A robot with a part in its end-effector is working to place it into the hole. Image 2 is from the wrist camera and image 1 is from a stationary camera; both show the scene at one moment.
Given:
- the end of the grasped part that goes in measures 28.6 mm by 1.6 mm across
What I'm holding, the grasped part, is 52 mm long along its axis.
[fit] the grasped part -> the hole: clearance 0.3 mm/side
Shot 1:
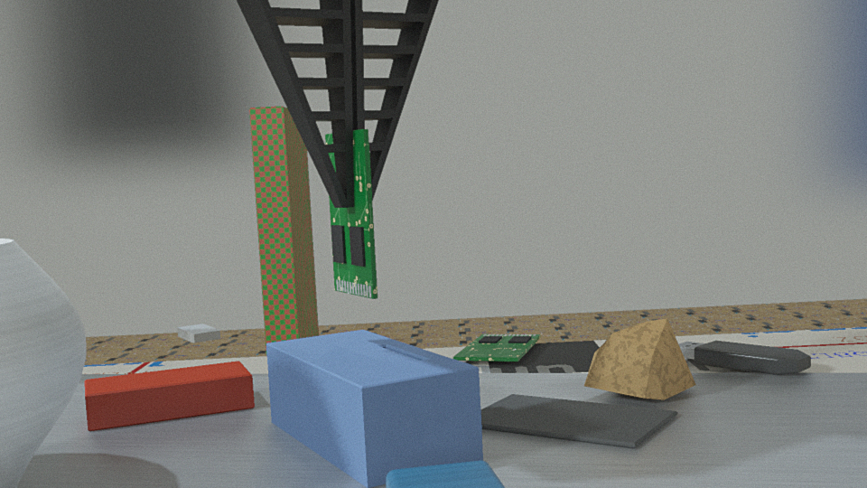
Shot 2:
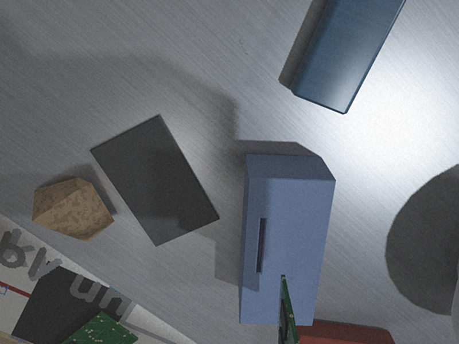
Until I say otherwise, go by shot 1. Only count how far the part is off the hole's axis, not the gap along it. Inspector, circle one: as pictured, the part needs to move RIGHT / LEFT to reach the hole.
Right
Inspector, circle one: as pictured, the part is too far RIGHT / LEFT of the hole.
Left
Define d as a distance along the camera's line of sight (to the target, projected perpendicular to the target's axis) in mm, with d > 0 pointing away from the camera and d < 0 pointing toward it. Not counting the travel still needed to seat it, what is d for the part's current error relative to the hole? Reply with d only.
10.3
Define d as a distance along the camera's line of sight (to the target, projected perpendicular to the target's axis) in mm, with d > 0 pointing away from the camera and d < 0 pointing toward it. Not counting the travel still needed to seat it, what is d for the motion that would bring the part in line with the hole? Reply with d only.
-10.3
